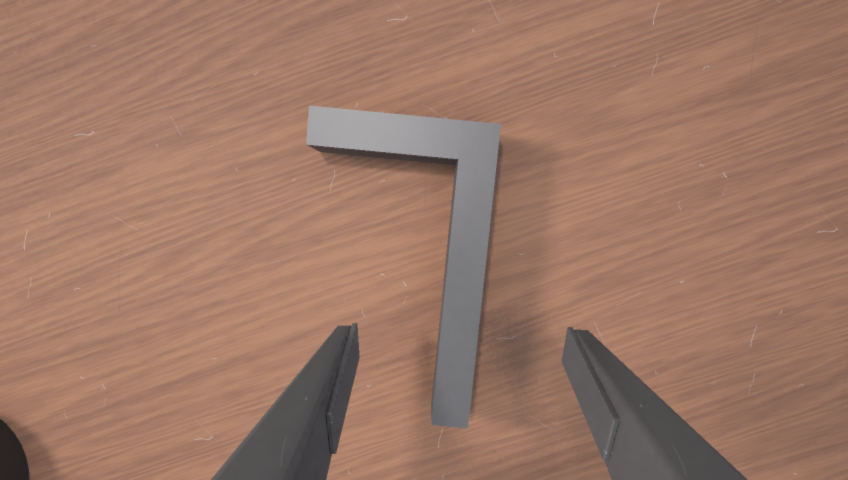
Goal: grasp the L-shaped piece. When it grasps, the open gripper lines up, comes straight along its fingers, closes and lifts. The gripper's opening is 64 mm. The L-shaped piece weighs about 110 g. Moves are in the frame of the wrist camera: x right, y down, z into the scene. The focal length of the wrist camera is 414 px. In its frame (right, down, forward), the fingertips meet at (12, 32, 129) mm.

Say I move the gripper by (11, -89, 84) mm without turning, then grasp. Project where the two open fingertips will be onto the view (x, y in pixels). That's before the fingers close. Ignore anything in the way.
(405, 128) and (529, 129)

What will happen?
A finger hits the L-shaped piece on the way in.

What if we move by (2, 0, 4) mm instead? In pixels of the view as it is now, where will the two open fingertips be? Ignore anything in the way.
(367, 336) and (566, 340)

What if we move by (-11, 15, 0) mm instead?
(324, 386) and (529, 391)

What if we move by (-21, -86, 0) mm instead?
(290, 67) and (495, 69)

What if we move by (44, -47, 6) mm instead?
(495, 193) and (692, 195)

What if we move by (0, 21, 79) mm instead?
(383, 344) and (510, 346)

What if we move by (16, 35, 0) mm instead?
(409, 451) and (614, 456)
